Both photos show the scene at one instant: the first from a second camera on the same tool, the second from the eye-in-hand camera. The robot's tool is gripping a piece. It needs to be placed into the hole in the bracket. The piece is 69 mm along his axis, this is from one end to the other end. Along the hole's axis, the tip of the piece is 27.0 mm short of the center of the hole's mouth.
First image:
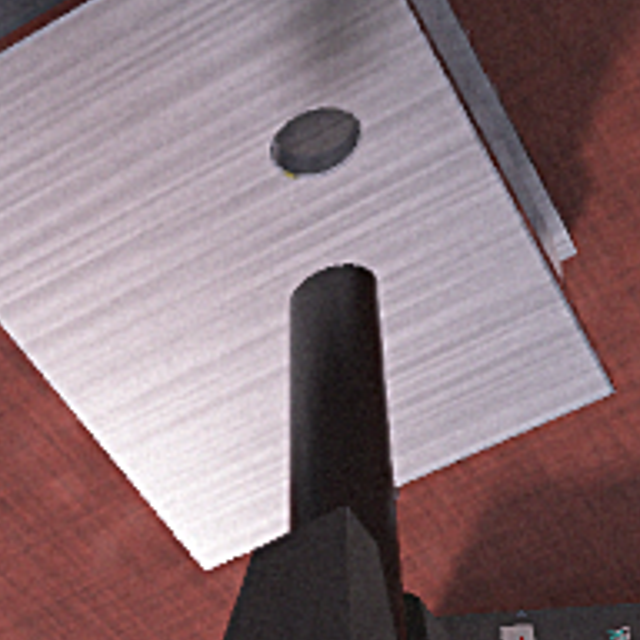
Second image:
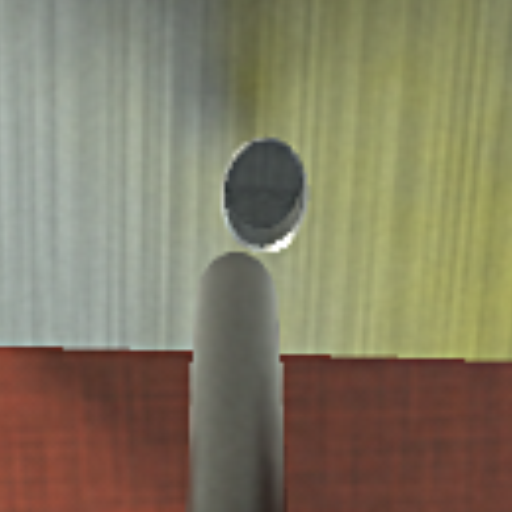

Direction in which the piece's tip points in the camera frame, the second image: [0.00, -0.50, 0.87]
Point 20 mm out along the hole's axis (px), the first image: (318, 237)
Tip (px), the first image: (333, 297)
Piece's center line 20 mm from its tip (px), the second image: (236, 416)
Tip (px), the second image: (236, 308)
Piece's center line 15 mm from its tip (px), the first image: (336, 389)
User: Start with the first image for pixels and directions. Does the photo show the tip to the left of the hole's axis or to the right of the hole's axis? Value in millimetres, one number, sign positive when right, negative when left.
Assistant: 1.3
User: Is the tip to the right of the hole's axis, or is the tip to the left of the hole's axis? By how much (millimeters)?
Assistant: Right, 1.3 mm
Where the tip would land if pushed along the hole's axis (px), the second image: (232, 194)
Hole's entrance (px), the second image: (264, 195)
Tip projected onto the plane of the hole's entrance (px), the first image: (328, 164)
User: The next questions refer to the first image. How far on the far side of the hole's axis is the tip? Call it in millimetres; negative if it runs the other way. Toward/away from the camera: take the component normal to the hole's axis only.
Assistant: 2.5
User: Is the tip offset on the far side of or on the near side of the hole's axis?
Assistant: Far side
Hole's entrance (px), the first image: (316, 143)
